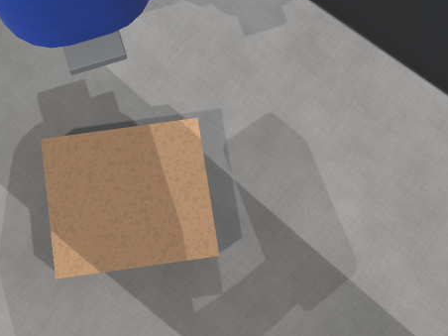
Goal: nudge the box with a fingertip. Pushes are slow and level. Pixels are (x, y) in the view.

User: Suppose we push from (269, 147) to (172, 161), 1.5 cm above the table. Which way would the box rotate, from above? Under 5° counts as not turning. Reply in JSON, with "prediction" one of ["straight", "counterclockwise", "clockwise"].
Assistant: {"prediction": "counterclockwise"}

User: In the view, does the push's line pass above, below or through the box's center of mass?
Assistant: Above it

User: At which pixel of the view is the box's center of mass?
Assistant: (129, 198)

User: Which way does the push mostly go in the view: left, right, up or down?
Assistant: left
